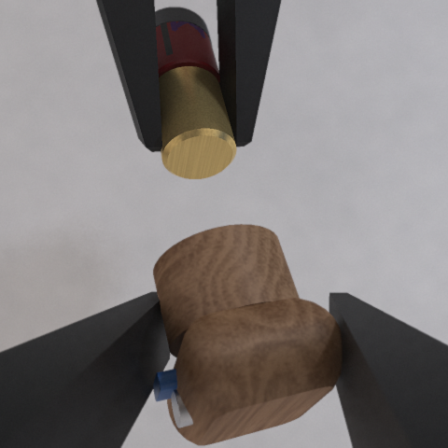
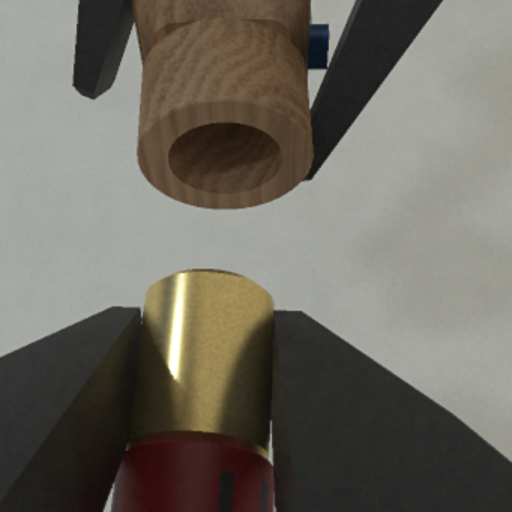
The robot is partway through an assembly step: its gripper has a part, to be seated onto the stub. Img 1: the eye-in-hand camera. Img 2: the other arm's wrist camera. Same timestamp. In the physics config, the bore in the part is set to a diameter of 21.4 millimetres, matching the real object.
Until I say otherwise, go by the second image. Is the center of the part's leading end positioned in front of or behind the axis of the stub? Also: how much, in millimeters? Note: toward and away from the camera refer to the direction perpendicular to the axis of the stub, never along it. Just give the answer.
Behind, 3.9 mm
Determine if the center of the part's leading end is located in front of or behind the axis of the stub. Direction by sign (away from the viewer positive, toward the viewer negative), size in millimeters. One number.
3.9
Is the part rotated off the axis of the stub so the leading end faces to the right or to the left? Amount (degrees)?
Right, 4 deg
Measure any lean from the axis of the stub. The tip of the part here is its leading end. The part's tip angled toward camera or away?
toward
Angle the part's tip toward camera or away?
away
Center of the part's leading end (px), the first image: (217,259)
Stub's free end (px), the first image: (200,158)
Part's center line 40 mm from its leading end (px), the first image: (262,416)
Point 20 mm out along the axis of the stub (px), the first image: (213,216)
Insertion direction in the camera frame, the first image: [-0.23, -0.82, 0.53]
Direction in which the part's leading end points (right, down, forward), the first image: [-0.29, -0.83, 0.48]
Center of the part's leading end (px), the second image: (225,159)
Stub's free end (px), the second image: (210,296)
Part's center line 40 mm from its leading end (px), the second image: (224,12)
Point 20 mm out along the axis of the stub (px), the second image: (218,194)
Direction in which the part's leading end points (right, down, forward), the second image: [0.01, 0.82, -0.57]
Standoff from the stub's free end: 30.5 mm
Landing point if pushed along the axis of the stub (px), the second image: (213,307)
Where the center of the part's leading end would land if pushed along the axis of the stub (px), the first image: (197,167)
